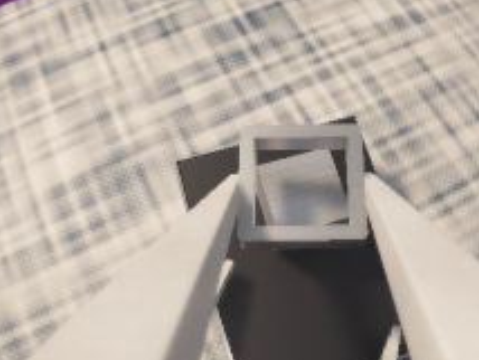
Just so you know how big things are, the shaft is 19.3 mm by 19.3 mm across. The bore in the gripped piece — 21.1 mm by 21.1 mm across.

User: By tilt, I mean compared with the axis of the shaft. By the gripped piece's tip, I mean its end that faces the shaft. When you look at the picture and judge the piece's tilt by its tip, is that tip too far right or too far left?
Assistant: The tip is too far right.
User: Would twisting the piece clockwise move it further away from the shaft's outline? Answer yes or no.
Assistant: Yes
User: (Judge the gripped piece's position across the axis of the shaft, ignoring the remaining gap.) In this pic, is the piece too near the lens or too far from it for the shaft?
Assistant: Too near
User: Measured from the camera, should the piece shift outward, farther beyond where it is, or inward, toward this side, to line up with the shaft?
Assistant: Outward
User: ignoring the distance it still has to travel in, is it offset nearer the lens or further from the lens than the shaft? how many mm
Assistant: nearer the lens, 4.6 mm
